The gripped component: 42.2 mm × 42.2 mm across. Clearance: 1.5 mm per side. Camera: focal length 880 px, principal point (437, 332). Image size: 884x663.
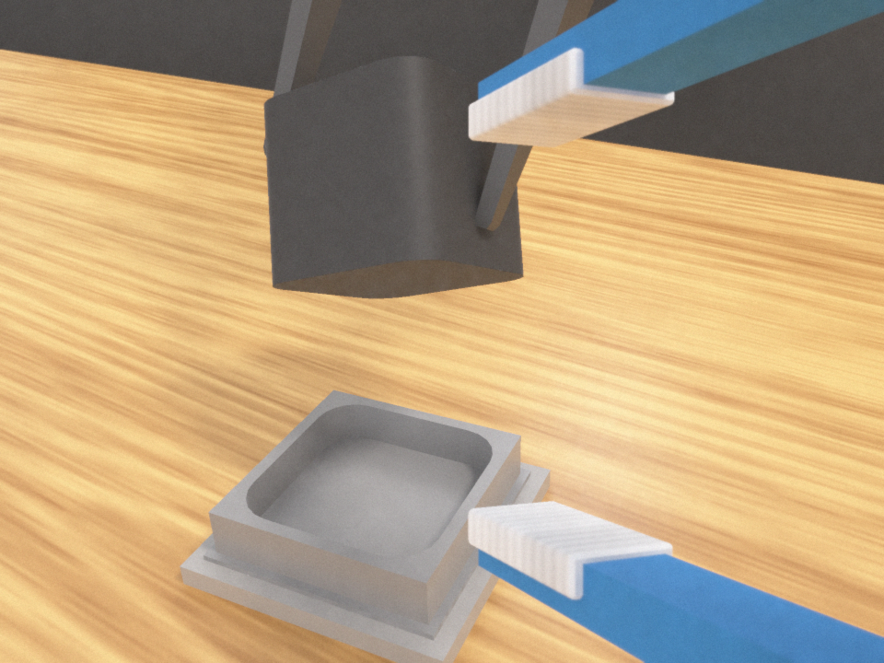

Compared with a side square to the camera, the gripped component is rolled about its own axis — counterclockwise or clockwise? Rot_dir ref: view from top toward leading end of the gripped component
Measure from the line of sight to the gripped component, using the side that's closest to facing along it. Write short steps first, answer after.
Across its leading end, its midline runs from (325, 294) to (486, 268)
Square to the camera, that would run from (300, 287) to (500, 276)
So it's rolled about 36° clockwise
Final answer: Clockwise

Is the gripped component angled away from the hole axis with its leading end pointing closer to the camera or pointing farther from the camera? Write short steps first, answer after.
If it were straight, the gripped component would be seen about 64° from end-on
It's seen about 98° from end-on
Its top leans 98 - 64 = 34° farther from the camera, so its leading end points closer to the camera
Final answer: Closer

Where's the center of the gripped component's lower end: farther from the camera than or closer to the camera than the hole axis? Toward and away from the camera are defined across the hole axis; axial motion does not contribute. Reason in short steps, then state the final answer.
Leading end at (400, 282), hole at (372, 471)
Gap along the axis ≈ 41.5 mm
Pushed straight in, it lands at (409, 442)
Its miss has a component of 26.9 px farther from the camera
Scale that way ≈ 2.67 px/mm
Offset = 26.9 / 2.67 = 10.1 mm
Final answer: Farther

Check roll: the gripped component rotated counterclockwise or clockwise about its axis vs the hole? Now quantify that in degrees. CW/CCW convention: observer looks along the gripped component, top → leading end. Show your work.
Across its leading end, its midline runs from (325, 294) to (486, 268)
Matched to the hole, that would run from (317, 293) to (493, 269)
So it's rolled about 7° clockwise
Final answer: Clockwise, 7°

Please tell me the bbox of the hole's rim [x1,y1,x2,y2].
[228, 398, 504, 568]

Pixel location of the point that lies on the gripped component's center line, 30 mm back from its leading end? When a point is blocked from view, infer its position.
(392, 142)

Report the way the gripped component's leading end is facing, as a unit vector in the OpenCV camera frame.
[0.06, 0.99, -0.08]

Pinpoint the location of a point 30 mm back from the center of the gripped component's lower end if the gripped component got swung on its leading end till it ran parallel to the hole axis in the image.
(392, 142)
